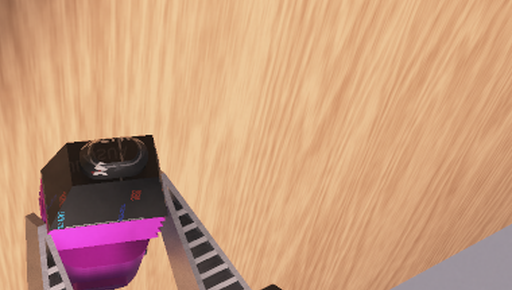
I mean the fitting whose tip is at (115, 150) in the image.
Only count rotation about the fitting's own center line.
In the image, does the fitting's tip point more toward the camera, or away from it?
toward
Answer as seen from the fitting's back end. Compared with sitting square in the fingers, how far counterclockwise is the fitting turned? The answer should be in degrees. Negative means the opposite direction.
18
